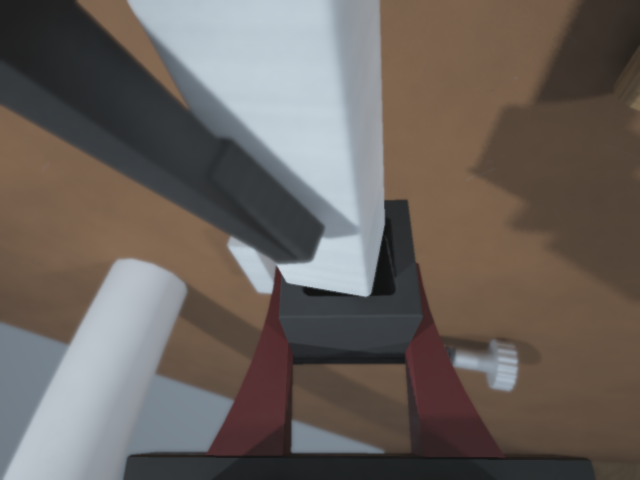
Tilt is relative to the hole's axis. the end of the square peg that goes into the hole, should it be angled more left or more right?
left
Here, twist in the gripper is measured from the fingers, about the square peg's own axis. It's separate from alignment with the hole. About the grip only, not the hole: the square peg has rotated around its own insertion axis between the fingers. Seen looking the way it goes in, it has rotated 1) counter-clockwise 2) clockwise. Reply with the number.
1
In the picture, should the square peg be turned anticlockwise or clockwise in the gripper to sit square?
clockwise
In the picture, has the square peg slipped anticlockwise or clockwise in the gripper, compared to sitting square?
anticlockwise
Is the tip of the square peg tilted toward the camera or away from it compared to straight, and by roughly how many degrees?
Away from the camera, 2°
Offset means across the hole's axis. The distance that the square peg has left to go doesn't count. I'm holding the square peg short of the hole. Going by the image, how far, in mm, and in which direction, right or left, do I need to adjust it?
2.7 mm, right
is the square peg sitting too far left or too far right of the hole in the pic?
too far left
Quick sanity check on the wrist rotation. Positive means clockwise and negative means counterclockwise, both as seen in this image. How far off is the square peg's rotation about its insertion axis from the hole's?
14°
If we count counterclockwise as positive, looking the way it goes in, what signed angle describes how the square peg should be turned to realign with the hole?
14°
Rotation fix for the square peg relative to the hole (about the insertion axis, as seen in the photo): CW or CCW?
CCW
